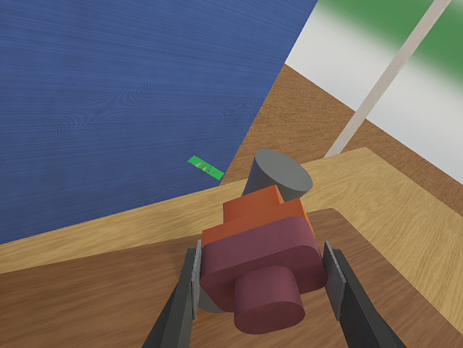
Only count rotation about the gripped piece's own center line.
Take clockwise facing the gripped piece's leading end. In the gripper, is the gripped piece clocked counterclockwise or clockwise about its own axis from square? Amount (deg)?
24 degrees clockwise
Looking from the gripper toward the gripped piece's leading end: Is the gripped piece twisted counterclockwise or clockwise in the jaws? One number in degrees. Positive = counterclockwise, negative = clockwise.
24
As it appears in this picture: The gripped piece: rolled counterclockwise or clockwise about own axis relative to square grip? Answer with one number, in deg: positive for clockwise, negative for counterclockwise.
-24
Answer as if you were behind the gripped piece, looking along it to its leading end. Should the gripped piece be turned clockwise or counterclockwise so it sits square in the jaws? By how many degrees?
24 degrees clockwise
